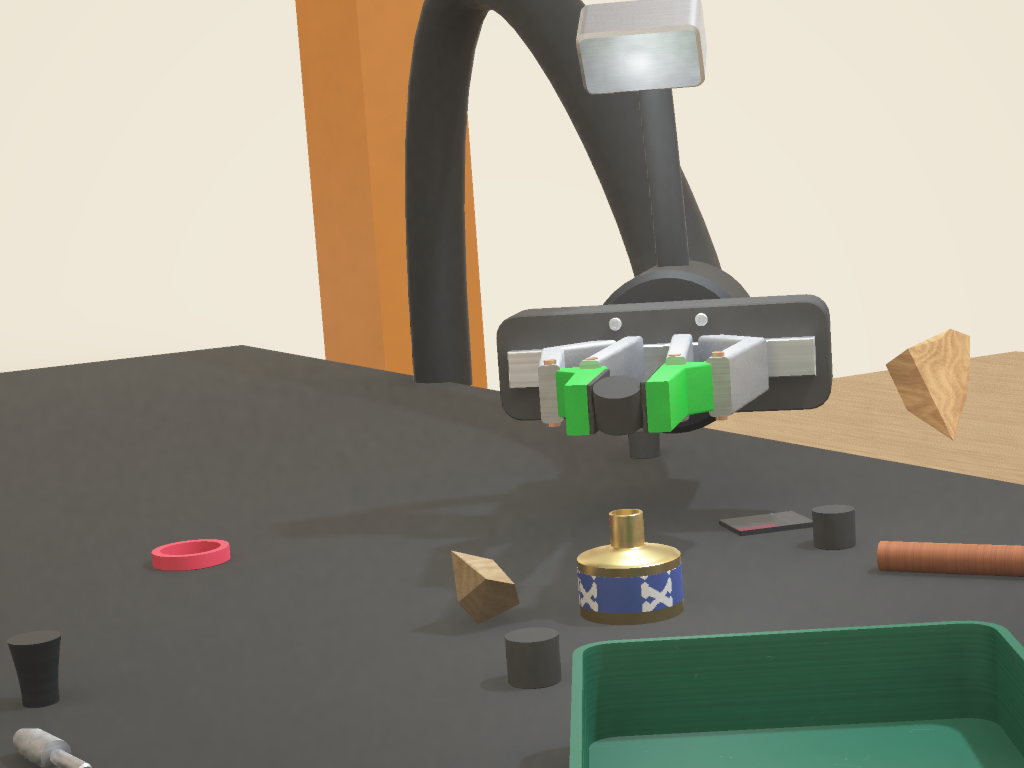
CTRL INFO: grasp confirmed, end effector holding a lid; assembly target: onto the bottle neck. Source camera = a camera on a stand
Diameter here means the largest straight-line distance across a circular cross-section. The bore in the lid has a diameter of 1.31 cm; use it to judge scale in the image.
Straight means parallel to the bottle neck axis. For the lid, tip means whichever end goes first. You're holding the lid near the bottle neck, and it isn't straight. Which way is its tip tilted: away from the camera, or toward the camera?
away

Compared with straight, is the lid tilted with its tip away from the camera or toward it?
It's tilted with its tip away from the camera.

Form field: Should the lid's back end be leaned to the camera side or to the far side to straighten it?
The back end should be leaned 21° to the far side.
